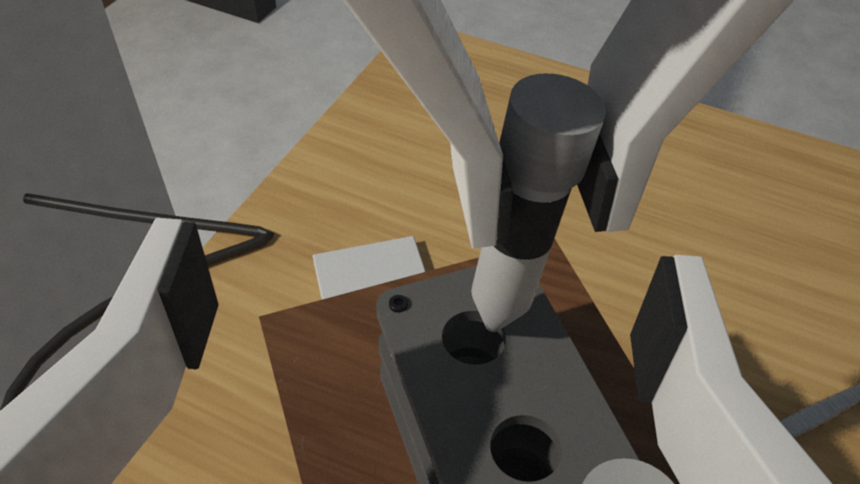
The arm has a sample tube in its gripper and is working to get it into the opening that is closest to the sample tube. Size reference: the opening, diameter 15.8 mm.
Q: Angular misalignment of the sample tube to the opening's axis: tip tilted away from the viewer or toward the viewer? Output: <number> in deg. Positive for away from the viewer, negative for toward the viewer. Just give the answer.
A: -1

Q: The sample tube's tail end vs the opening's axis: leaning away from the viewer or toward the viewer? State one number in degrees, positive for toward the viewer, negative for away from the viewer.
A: -1

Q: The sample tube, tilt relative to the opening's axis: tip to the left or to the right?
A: Left

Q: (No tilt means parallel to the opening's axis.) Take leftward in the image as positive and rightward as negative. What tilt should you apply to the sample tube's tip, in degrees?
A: -5°
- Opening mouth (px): x=473, y=336
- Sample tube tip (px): x=492, y=325
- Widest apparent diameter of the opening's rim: 64 px
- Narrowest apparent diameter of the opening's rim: 53 px
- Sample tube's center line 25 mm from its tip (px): x=512, y=260
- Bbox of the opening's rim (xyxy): [441, 310, 506, 364]
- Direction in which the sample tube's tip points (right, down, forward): [-0.11, 0.66, 0.75]
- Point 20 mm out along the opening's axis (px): x=479, y=287
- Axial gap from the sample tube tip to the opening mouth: 2.6 mm
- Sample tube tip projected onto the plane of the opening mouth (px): x=492, y=331
